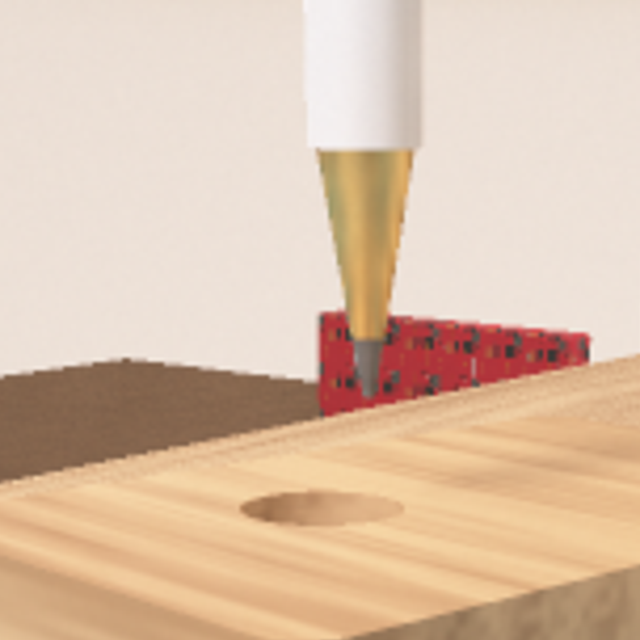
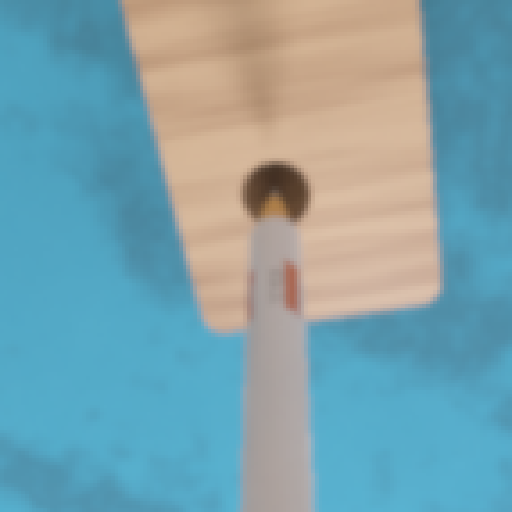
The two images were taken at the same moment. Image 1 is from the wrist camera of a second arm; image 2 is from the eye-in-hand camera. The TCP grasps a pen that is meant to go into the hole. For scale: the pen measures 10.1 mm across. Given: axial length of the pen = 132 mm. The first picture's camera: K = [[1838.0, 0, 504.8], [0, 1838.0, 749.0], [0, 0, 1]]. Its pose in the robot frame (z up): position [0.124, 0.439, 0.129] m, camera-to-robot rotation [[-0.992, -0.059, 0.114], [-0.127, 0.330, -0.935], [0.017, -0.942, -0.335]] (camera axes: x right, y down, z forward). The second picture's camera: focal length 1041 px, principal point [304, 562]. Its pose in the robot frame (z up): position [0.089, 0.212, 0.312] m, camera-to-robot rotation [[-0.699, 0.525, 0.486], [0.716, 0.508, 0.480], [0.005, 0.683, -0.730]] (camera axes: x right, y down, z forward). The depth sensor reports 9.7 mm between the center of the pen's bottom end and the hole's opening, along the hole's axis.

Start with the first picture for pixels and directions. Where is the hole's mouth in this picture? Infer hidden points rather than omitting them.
[322, 507]
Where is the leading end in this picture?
[368, 397]
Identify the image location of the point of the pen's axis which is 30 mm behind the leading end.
[364, 47]
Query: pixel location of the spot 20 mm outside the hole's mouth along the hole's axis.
[319, 284]
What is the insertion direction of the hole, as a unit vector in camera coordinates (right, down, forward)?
[-0.02, 0.94, 0.33]
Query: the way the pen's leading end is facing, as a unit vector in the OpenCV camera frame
[-0.01, 0.93, 0.36]
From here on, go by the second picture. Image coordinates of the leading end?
[274, 191]
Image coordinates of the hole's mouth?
[276, 195]
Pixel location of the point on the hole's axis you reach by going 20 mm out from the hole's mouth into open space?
[274, 237]
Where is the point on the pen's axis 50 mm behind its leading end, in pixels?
[275, 319]
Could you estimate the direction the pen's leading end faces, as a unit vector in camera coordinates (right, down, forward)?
[-0.02, -0.70, 0.72]
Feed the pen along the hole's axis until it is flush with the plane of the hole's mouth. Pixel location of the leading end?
[275, 172]
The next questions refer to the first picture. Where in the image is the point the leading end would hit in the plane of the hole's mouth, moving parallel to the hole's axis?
[369, 501]
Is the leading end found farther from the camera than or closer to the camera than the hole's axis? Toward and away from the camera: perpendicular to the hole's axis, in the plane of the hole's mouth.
farther
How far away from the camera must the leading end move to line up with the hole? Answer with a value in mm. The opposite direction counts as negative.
-3
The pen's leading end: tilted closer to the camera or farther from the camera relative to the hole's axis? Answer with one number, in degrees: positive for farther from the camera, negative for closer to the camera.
2
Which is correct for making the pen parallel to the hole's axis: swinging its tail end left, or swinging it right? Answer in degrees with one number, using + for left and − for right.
0
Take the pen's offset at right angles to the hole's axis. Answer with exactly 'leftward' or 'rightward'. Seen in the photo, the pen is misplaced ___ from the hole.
rightward
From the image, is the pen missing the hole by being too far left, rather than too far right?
No
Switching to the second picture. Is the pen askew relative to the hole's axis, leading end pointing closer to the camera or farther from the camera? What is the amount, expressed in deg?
closer, 1 degree
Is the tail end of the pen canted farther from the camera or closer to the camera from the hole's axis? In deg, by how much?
farther, 1 degree
